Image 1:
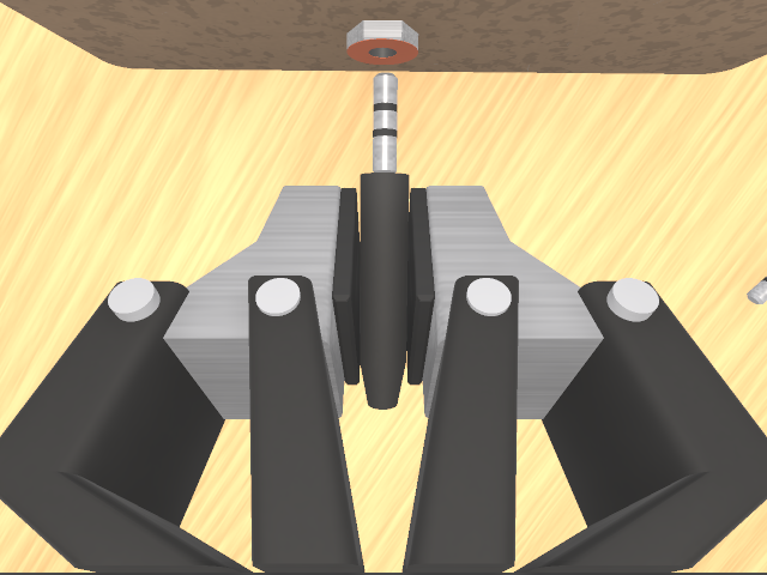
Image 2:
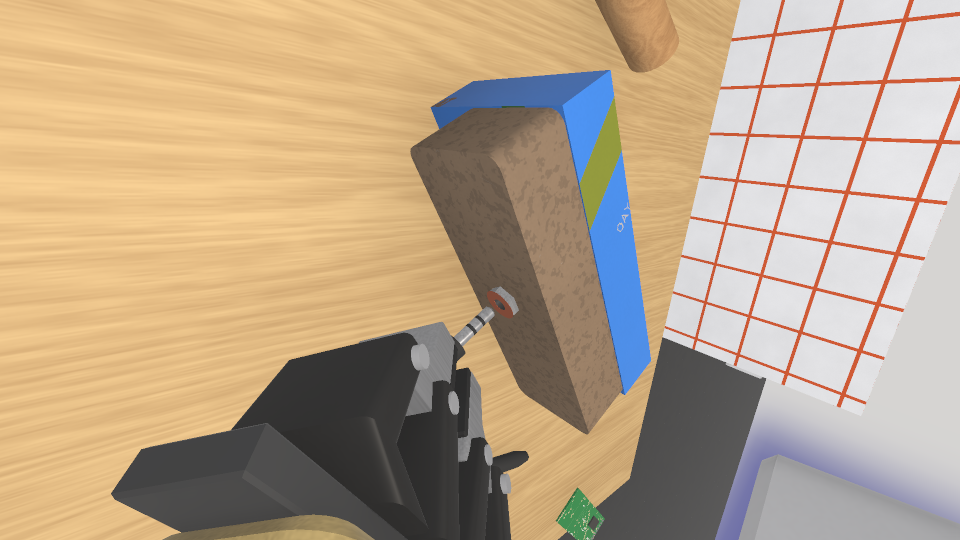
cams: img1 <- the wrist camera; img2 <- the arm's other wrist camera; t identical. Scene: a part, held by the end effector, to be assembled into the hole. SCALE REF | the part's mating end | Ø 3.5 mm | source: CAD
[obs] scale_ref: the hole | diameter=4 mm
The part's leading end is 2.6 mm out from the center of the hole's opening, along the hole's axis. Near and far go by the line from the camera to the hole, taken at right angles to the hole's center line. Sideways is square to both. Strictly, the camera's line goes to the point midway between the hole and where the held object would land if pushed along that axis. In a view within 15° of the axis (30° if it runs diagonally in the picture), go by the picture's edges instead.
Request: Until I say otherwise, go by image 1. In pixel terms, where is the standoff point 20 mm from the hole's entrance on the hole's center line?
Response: (381, 197)

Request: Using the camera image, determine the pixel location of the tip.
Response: (385, 75)

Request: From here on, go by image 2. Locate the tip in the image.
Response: (491, 310)

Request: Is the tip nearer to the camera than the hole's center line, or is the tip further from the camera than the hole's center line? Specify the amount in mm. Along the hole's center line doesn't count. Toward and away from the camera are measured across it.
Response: Further, 1.2 mm

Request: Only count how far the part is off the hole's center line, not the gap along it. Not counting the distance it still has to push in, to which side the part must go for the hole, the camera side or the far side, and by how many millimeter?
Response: To the camera side, 1.2 mm.

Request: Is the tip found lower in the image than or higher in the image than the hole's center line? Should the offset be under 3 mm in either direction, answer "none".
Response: none

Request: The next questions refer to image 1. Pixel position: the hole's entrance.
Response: (382, 52)

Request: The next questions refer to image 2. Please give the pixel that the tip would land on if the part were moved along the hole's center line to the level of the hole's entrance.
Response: (497, 304)

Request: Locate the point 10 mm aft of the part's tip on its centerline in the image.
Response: (466, 333)

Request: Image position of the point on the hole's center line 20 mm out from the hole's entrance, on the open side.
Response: (448, 353)

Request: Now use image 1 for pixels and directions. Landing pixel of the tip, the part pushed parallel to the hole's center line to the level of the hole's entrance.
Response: (385, 55)

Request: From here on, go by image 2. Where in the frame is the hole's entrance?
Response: (499, 304)

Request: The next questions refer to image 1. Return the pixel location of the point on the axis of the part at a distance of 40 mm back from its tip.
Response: (383, 345)

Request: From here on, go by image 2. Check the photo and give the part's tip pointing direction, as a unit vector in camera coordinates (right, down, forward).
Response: [0.68, -0.61, 0.40]

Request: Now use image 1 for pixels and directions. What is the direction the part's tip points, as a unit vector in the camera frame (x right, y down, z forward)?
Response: [0.01, -0.99, -0.14]
